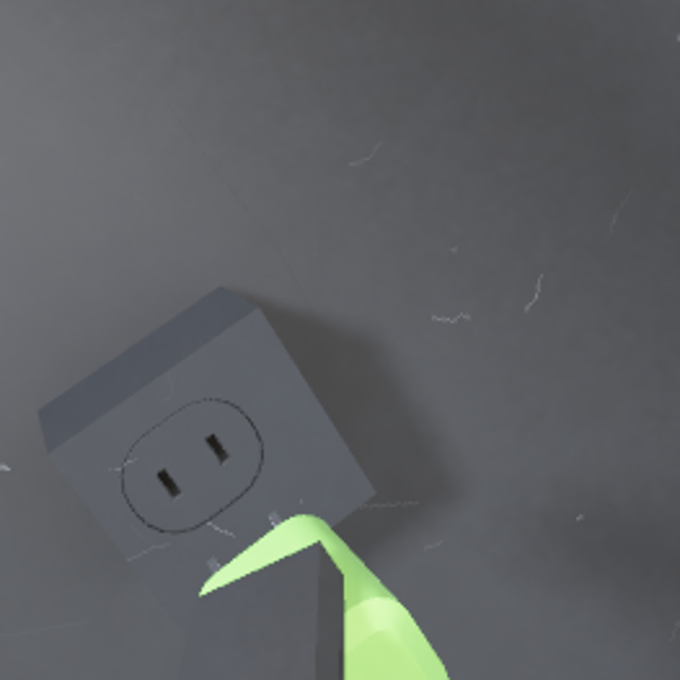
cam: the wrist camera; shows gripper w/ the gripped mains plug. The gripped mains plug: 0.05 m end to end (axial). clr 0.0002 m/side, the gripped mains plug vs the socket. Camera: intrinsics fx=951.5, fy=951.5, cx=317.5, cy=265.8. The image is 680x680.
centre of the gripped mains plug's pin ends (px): (249, 549)
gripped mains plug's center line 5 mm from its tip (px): (257, 560)
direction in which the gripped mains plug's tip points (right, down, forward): [-0.34, -0.12, 0.93]
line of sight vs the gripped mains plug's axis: 28°
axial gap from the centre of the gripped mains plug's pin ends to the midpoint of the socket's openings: 44.9 mm
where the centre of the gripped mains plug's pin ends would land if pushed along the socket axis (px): (193, 466)
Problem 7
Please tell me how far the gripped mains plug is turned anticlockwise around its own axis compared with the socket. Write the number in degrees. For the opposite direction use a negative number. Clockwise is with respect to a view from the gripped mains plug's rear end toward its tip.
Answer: 0
